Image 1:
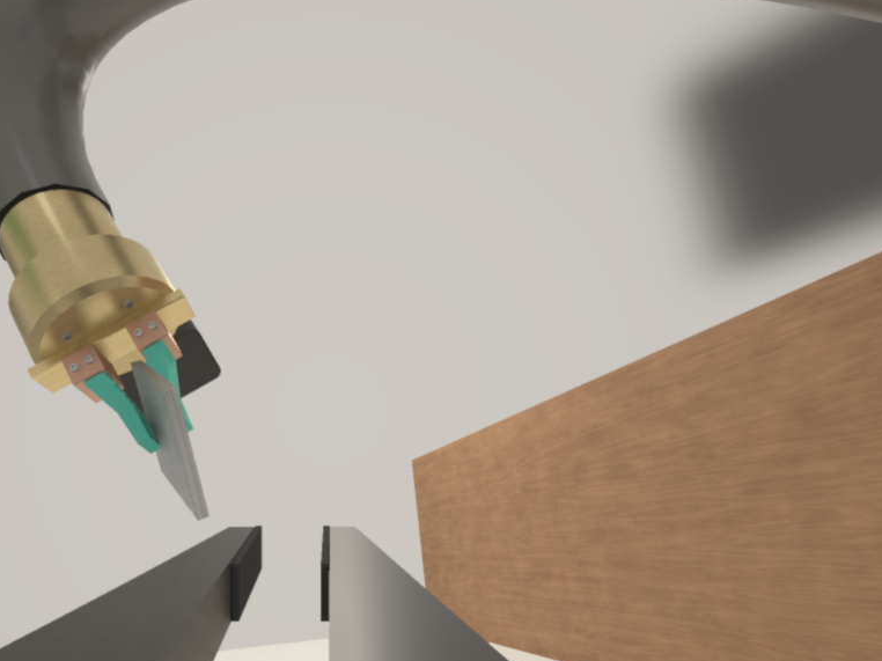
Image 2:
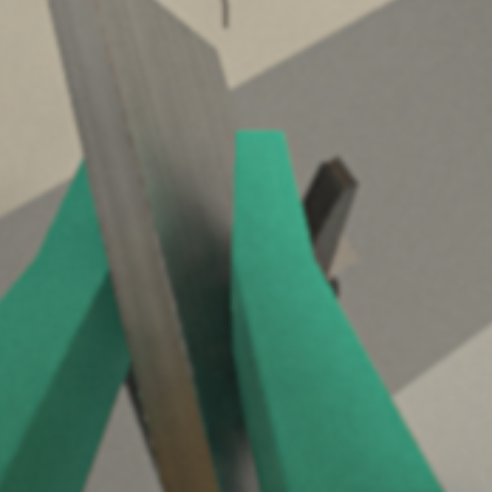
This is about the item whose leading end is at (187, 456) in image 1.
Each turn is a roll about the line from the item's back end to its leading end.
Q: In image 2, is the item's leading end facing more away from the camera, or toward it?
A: away
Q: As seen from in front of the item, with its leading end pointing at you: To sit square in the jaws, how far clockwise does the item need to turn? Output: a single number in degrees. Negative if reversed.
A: -17
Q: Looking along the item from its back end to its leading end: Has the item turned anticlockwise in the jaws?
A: yes
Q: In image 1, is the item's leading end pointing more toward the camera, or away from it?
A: toward
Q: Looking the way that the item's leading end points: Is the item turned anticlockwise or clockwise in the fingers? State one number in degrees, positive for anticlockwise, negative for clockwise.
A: 17
